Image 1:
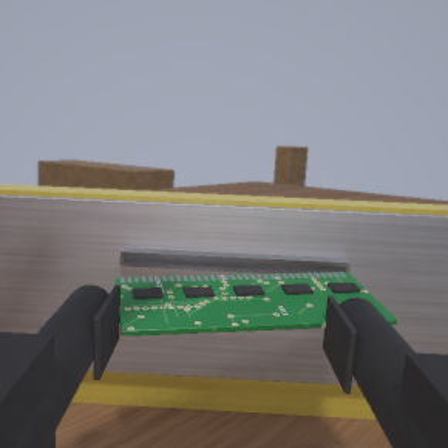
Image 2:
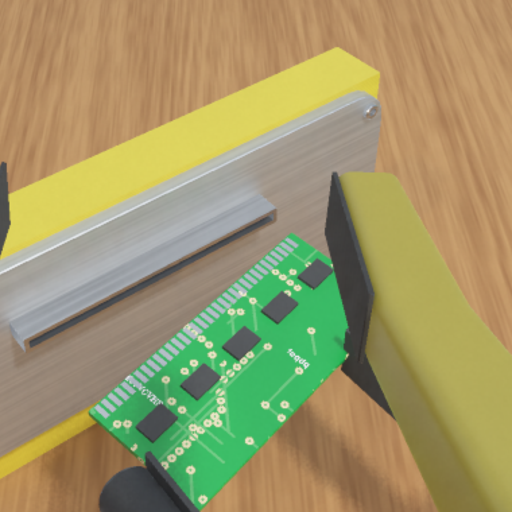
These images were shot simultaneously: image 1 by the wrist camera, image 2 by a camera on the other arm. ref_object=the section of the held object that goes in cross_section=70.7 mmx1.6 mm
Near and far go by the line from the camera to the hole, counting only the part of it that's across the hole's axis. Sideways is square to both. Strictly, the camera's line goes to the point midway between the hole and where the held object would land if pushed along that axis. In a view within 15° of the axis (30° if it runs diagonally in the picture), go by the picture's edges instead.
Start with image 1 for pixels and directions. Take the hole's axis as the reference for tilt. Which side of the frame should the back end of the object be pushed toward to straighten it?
Left
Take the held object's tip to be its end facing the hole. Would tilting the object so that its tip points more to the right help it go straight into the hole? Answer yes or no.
yes
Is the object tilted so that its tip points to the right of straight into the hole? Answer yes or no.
no
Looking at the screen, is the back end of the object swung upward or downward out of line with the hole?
downward
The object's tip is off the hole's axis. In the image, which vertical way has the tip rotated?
Up
